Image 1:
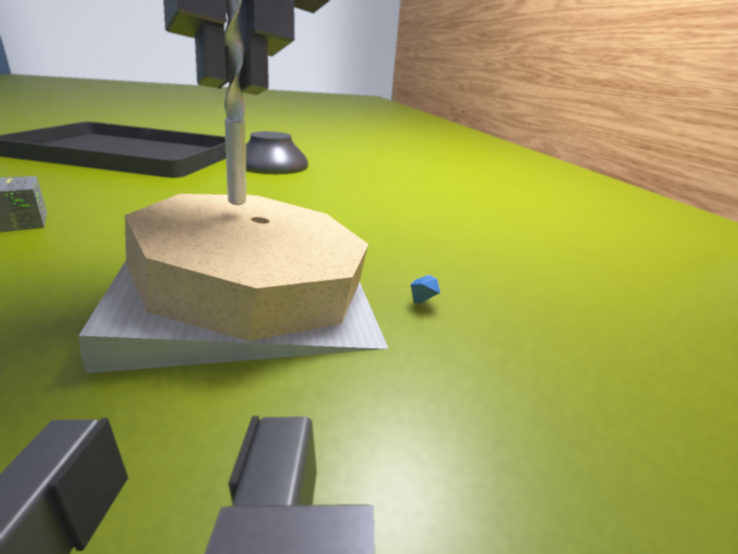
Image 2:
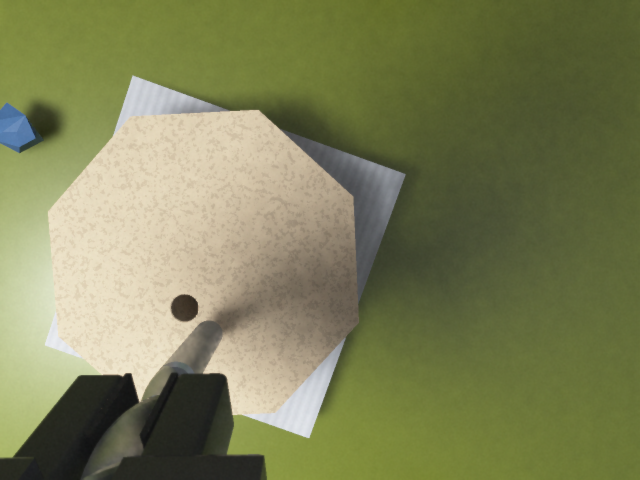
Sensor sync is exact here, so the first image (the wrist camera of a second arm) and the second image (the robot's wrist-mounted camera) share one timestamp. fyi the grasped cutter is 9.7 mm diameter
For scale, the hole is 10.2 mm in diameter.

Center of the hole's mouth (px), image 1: (260,220)
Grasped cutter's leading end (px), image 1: (237,202)
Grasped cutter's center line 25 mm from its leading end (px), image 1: (235,156)
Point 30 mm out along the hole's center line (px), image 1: (266,165)
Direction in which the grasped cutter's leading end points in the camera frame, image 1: [-0.13, 0.87, 0.48]
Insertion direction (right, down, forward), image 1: [-0.22, 0.88, 0.42]
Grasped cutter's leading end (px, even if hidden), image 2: (209,333)
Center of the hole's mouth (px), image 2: (184,308)
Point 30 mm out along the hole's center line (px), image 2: (146,330)
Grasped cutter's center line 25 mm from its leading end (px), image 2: (192,357)
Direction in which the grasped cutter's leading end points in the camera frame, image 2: [-0.10, -0.05, 0.99]
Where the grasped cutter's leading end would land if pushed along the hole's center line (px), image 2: (214,328)
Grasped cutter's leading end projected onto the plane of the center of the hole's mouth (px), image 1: (235,214)

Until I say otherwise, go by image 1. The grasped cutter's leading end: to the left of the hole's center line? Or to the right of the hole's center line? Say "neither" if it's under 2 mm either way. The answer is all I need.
Left

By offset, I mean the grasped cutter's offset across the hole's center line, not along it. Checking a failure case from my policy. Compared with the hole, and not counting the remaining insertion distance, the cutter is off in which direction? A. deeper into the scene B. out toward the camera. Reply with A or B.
A

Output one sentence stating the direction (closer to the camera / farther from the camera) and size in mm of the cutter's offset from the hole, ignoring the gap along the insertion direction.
The cutter is 3 mm farther from the camera.

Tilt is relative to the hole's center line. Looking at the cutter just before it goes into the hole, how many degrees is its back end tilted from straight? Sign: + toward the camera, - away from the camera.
+2°

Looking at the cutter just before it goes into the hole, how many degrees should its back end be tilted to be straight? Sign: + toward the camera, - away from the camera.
-2°

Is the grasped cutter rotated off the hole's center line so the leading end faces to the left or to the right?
Right

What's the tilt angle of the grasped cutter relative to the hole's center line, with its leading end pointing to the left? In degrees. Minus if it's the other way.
-6

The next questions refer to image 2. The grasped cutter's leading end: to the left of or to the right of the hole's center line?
Right

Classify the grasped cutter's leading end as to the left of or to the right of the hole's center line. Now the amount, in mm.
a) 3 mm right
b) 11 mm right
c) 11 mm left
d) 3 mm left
b
